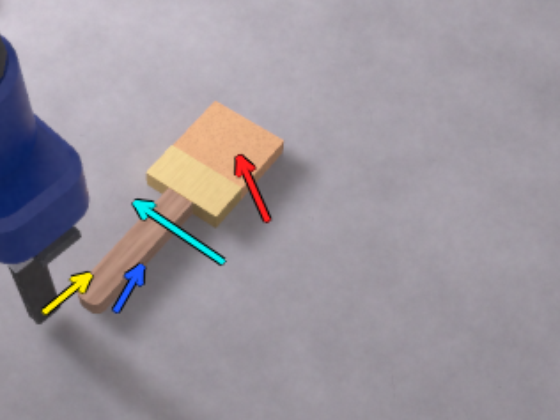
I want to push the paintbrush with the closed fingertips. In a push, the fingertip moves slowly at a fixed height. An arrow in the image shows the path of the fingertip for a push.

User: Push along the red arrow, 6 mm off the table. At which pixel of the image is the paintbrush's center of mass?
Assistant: (188, 192)

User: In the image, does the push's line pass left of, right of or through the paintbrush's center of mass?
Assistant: Right of it

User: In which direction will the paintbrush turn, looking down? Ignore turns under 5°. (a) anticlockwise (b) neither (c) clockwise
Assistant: a
